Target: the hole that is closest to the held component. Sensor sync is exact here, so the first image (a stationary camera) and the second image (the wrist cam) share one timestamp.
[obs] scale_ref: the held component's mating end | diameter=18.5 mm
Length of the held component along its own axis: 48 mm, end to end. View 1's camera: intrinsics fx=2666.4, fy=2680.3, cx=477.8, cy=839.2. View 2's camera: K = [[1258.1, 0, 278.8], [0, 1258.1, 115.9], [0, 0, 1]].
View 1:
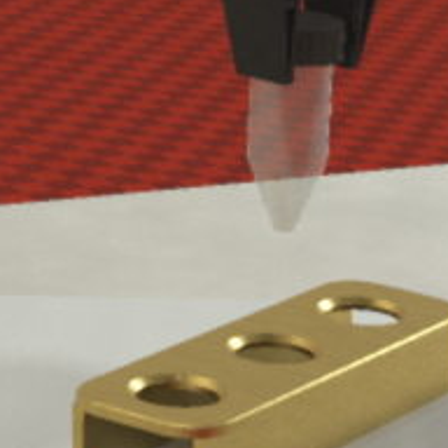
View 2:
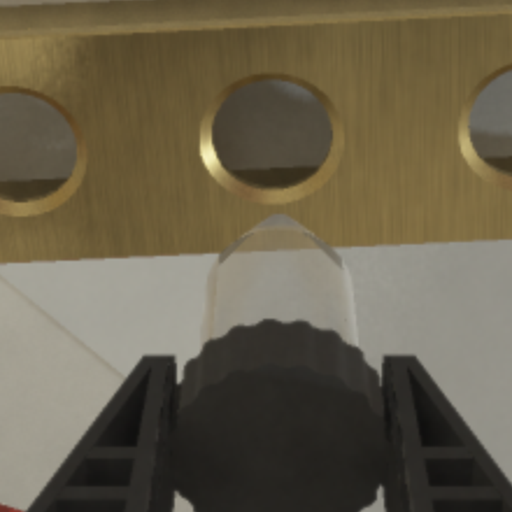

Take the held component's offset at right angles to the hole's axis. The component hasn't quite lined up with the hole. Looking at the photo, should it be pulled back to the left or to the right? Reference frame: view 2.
It should be pulled back to the left.
